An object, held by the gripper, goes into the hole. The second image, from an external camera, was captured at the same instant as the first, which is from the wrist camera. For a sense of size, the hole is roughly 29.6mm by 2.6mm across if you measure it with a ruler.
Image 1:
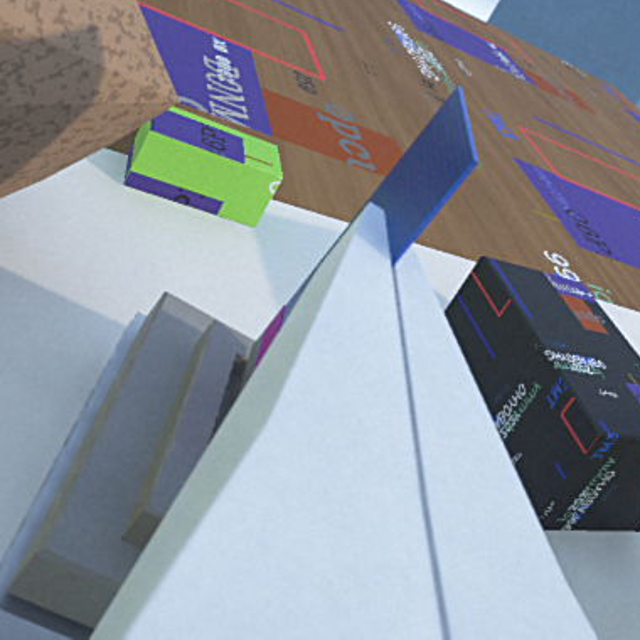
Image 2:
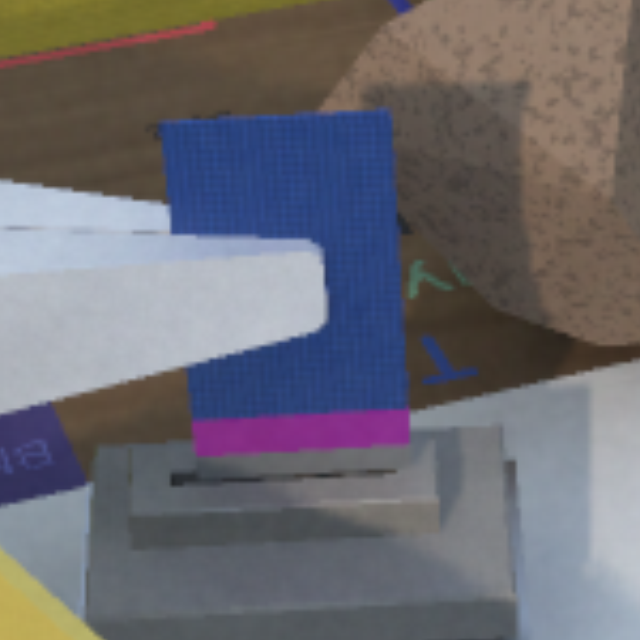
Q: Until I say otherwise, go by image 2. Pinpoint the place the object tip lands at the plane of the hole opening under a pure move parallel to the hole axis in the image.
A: (305, 476)
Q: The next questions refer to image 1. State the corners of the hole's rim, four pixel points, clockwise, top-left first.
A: (237, 353), (250, 360), (212, 500), (195, 492)
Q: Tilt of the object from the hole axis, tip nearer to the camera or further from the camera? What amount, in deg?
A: 0°
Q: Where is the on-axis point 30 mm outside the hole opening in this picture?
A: (341, 274)
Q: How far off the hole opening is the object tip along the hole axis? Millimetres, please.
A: 1 mm
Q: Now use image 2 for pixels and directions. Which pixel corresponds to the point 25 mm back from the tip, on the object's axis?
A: (292, 322)
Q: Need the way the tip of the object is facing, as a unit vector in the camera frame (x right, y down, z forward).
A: [0.02, 0.79, 0.61]
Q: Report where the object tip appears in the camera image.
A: (305, 471)
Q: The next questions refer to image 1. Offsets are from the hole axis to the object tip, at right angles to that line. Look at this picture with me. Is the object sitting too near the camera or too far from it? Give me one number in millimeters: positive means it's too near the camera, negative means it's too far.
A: -3 mm
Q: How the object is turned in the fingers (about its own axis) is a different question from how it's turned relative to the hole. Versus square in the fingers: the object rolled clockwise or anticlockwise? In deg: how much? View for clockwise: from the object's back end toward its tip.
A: 0°
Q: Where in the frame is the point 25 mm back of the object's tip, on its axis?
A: (331, 288)
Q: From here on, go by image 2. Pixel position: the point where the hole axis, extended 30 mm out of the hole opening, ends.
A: (268, 293)
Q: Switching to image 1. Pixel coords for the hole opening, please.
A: (226, 418)
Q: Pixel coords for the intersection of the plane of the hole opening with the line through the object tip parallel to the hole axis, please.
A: (236, 408)
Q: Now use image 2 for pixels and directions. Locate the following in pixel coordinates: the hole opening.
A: (282, 472)
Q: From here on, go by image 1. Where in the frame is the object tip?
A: (239, 404)
